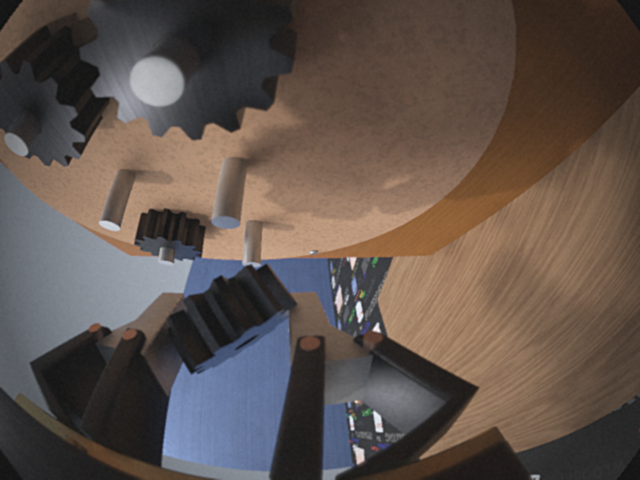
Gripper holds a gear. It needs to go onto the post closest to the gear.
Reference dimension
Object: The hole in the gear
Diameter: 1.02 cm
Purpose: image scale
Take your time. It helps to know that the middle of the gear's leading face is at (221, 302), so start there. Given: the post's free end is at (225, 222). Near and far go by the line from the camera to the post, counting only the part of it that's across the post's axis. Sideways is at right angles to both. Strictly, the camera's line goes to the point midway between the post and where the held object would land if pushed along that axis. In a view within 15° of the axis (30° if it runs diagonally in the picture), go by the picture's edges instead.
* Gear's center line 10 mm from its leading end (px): (236, 327)

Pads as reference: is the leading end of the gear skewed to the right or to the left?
Left

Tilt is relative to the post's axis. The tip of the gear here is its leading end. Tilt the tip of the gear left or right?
Right

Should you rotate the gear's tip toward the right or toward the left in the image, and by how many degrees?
Toward the right, 33°
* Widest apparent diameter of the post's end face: 29 px
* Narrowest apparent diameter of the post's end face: 12 px
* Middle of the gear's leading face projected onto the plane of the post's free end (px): (226, 236)
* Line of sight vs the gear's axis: 73 deg

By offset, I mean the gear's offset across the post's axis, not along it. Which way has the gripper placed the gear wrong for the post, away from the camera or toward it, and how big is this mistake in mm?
Away from the camera, 11.7 mm.

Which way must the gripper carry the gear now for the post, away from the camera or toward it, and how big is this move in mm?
Toward the camera, 11.7 mm.
